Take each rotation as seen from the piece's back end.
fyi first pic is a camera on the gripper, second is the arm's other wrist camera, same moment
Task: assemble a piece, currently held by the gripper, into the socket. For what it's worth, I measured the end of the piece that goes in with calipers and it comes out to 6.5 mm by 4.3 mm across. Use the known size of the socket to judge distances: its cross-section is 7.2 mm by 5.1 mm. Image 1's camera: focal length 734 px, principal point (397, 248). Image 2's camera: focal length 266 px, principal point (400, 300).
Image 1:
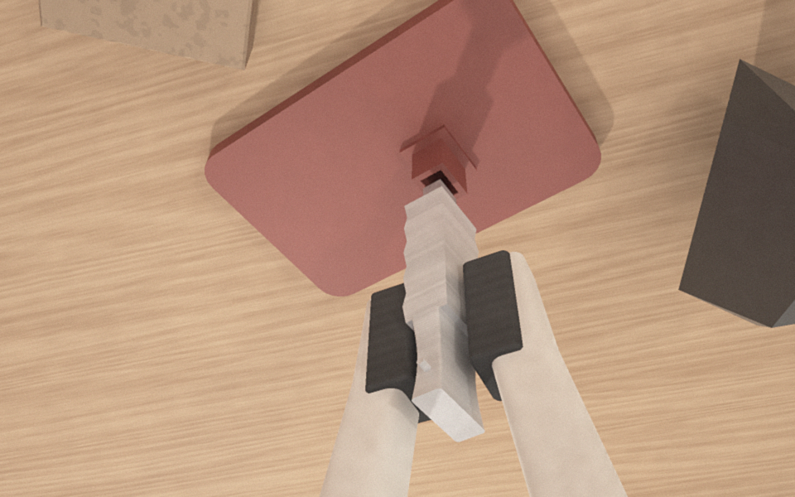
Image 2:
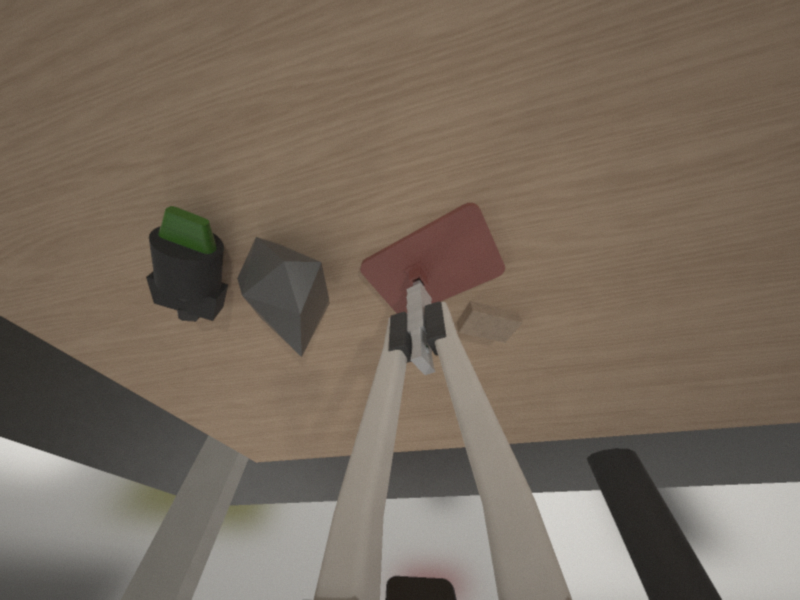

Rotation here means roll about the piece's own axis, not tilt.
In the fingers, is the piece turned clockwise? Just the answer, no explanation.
no
